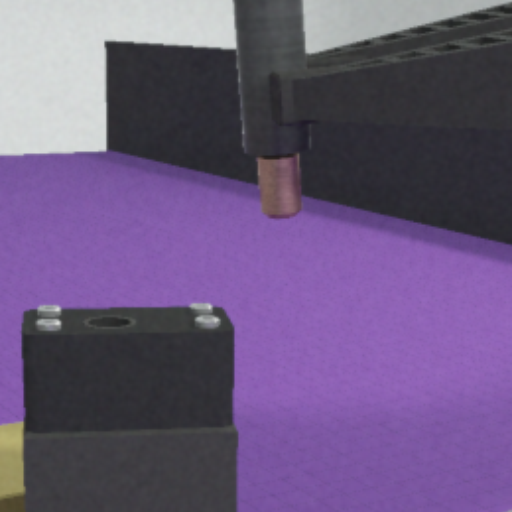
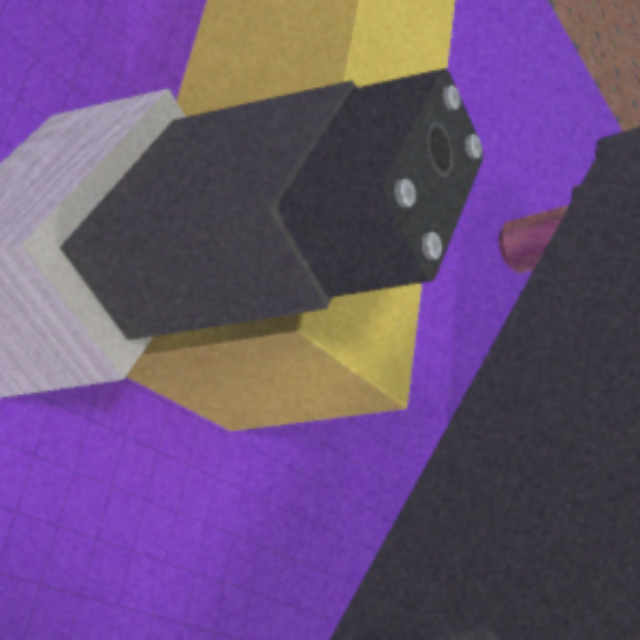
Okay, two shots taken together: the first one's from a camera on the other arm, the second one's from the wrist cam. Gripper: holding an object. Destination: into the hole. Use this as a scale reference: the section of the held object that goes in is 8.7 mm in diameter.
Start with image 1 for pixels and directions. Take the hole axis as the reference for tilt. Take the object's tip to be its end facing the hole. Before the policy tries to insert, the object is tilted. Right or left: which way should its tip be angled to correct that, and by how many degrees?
Left, 5 degrees
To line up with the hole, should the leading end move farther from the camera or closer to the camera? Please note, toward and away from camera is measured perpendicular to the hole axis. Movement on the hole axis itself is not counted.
Closer
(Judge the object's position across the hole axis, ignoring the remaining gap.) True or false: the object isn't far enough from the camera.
False
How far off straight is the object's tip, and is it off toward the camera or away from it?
3°, away from the camera
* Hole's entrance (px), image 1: [109, 322]
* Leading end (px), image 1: [282, 215]
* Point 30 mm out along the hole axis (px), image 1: [107, 179]
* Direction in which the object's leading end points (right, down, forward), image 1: [0.06, 0.93, 0.35]
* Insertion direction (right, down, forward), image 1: [-0.02, 0.96, 0.29]
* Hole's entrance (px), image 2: [440, 149]
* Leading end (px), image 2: [506, 249]
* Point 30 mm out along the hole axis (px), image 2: [583, 120]
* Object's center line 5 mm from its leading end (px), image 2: [534, 241]
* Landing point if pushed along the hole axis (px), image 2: [383, 270]
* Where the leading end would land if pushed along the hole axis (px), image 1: [279, 319]
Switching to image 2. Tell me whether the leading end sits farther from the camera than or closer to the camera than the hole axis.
Closer
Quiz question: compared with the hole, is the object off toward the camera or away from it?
Toward it
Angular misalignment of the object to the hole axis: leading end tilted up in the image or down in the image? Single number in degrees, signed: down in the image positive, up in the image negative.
5
